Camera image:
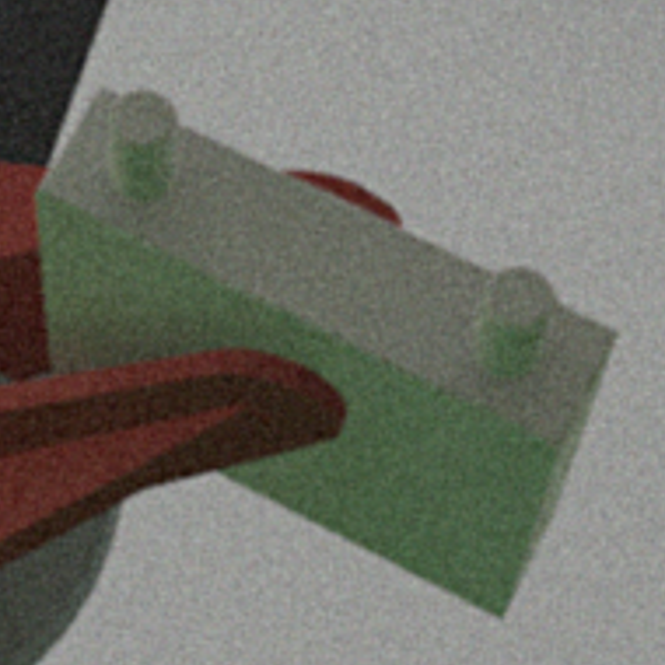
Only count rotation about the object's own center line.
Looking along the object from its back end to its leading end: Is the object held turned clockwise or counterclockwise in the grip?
Counterclockwise
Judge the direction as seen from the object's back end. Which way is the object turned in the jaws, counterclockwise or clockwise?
Counterclockwise
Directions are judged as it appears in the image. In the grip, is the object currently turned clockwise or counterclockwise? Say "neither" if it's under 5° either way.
Clockwise
